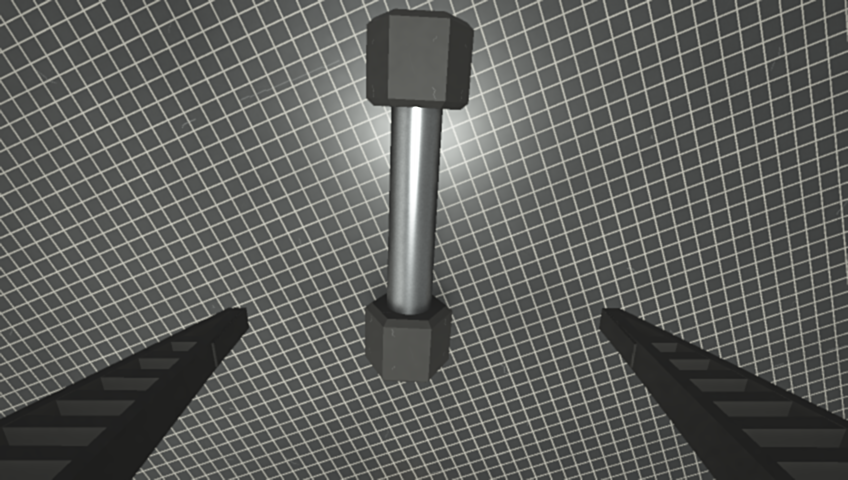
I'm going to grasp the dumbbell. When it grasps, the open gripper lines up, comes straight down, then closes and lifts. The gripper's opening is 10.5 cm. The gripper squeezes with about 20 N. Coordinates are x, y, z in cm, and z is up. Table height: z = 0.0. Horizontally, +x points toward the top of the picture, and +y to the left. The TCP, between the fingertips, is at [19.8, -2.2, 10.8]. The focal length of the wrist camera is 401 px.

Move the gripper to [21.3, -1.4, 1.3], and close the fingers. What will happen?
It's held firmly, and lifts cleanly.

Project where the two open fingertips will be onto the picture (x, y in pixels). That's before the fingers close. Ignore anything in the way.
[306, 201] and [511, 202]

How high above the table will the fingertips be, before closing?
1.3 cm

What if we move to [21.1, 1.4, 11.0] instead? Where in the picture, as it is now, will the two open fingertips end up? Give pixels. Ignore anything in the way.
[111, 281] and [479, 281]
